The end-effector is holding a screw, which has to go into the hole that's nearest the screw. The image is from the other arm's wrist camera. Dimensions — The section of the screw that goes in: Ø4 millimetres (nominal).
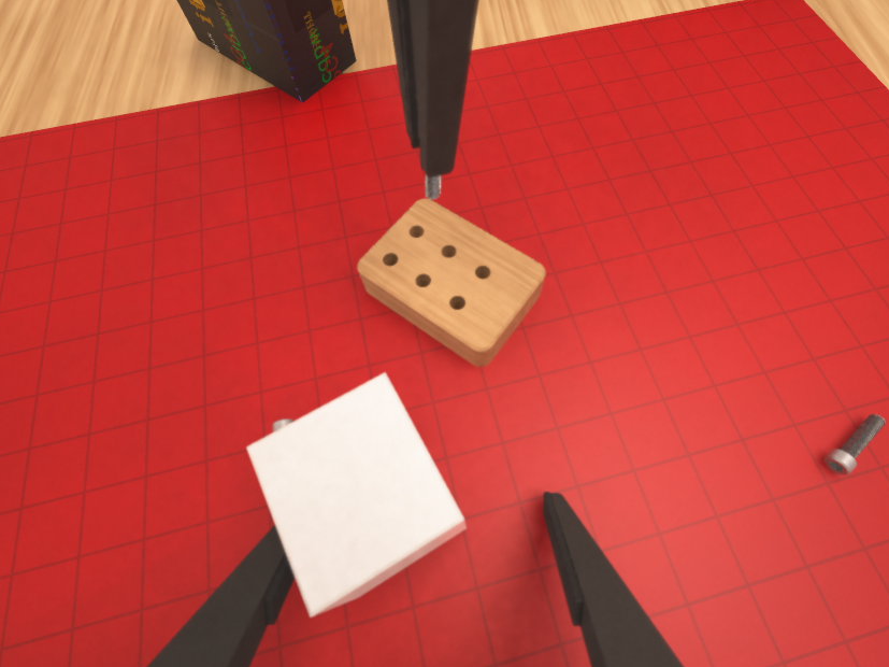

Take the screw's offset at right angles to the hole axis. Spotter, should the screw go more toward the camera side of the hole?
Yes

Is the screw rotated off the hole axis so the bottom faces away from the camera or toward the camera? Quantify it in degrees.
away, 9 degrees

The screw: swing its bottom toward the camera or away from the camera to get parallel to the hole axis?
toward

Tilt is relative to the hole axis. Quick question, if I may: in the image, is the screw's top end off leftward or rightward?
It is off 6° rightward.

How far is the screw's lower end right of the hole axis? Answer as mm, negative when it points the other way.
-3

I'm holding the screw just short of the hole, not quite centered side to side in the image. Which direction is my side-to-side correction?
Rightward.

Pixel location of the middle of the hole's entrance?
(448,251)

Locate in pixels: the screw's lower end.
(432,193)

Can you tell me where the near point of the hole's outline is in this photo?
(449,257)

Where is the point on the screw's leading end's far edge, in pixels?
(431,186)

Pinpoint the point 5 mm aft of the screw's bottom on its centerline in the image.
(433,182)

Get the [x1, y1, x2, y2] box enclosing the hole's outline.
[441, 245, 456, 257]

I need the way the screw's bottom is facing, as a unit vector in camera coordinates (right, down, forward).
[-0.10, 0.30, 0.95]

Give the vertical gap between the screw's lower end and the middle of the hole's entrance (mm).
26 mm

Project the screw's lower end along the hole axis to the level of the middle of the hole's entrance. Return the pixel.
(438,250)

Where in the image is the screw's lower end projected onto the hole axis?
(444,194)
